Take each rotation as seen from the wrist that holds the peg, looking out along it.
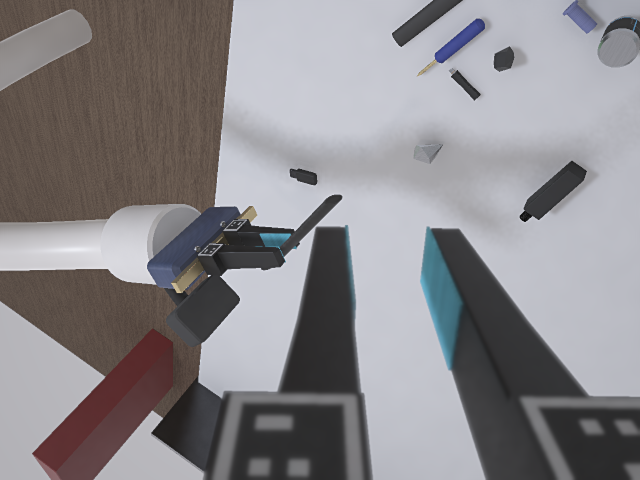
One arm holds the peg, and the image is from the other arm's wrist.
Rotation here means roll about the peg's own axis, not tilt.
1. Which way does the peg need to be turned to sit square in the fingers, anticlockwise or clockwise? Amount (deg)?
20° clockwise
